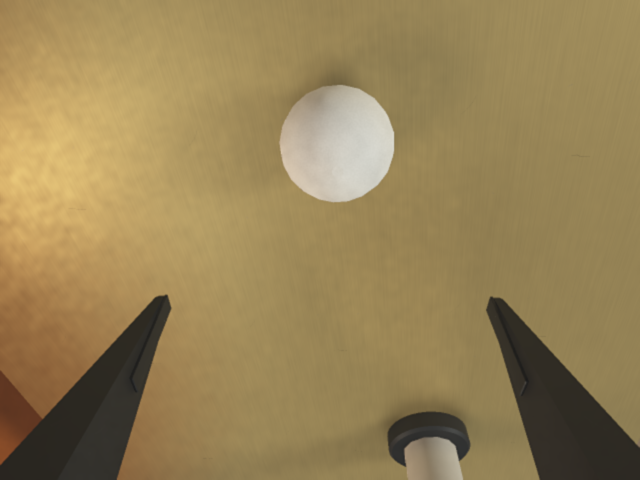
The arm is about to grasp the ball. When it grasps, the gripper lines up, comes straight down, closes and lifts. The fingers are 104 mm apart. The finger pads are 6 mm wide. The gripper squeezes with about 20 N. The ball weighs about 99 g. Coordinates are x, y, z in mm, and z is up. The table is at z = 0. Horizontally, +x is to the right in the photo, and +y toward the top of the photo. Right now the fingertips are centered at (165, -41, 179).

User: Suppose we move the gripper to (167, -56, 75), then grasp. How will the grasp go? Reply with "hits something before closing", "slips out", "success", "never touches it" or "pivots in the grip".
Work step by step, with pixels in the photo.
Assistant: Open fingertips: (234, 184) and (430, 184)
Their height above the table: 75 mm
Way in: clear.
Between the pads: nothing. They close 7 mm short of it.
Answer: never touches it

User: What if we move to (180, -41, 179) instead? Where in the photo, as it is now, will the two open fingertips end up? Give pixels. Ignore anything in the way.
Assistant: (217, 301) and (536, 303)

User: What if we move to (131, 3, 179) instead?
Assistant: (13, 180) and (397, 180)
